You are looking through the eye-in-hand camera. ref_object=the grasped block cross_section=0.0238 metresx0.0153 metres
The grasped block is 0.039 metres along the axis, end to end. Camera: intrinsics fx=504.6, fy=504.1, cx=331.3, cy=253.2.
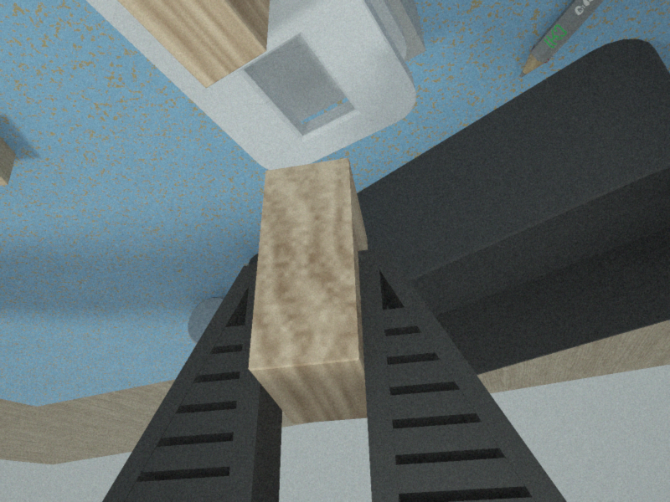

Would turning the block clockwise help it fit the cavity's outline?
No.
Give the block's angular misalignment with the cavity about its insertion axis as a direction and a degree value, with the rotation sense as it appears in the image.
clockwise 20.7 deg
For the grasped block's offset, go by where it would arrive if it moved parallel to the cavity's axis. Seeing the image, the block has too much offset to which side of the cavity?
The right
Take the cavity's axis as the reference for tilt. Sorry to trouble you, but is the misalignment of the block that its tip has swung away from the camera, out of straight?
Yes
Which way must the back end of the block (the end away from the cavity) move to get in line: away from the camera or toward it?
Away from the camera
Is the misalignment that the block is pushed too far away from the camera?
No
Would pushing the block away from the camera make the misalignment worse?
No
